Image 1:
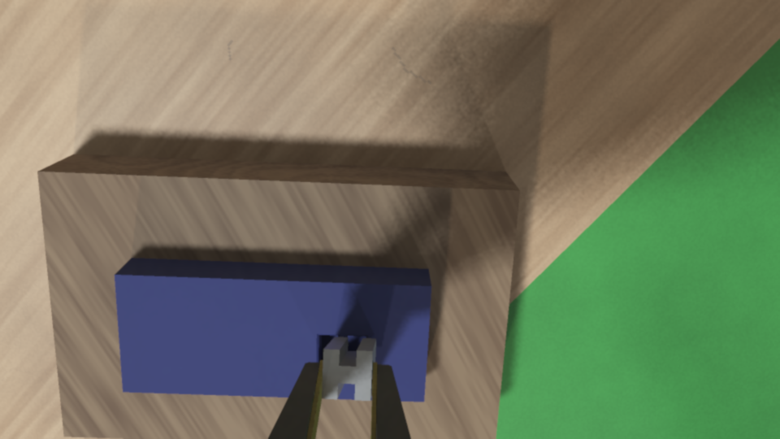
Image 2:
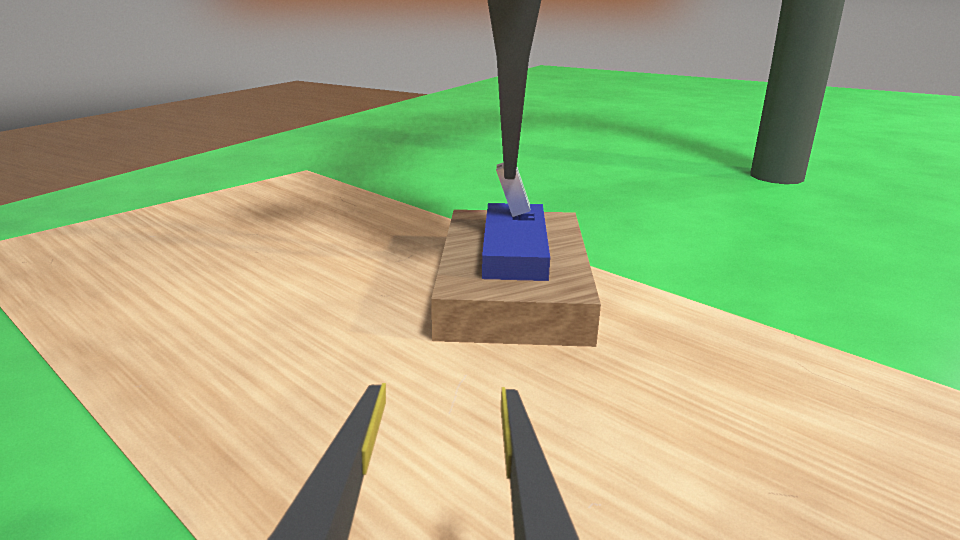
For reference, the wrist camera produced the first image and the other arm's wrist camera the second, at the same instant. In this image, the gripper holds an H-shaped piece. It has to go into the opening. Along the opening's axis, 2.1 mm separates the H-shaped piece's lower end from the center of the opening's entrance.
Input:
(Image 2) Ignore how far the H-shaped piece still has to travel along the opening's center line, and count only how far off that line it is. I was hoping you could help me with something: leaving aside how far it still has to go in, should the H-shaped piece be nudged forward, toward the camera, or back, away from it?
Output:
forward
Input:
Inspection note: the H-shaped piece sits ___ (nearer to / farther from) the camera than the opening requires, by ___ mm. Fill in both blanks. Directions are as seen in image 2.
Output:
Farther from, 3.2 mm
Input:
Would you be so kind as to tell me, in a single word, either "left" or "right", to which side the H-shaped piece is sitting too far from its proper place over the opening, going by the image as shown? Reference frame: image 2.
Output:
left
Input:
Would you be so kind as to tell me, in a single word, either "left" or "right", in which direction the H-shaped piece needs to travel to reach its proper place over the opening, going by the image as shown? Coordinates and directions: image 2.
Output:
right
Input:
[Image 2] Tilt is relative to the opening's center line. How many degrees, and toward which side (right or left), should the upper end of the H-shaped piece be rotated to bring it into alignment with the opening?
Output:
20.1° to the right
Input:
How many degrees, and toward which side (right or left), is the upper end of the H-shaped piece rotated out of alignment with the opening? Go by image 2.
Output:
20.1° to the left
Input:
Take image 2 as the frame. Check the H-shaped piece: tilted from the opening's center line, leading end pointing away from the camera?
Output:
yes
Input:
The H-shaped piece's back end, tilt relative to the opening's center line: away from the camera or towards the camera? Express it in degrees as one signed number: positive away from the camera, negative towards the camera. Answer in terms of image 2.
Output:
-2.6
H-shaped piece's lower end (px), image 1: [354, 358]
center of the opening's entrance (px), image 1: [341, 357]
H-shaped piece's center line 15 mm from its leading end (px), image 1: [350, 366]
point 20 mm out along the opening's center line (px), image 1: [336, 400]
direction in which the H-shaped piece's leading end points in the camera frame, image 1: [0.01, 0.06, 1.00]
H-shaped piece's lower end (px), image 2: [521, 210]
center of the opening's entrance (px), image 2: [523, 216]
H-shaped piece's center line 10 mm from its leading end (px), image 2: [515, 194]
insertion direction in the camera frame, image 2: [-0.01, 0.91, 0.42]
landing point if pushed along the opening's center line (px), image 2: [521, 214]
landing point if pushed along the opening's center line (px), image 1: [354, 354]
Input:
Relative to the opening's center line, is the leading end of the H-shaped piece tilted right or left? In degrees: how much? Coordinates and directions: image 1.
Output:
3.1° right
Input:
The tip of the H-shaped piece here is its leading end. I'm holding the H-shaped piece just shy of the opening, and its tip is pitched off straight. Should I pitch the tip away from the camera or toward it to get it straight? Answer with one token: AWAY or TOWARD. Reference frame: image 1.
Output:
TOWARD
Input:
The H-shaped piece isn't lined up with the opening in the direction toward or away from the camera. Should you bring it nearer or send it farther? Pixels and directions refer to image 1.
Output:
Farther
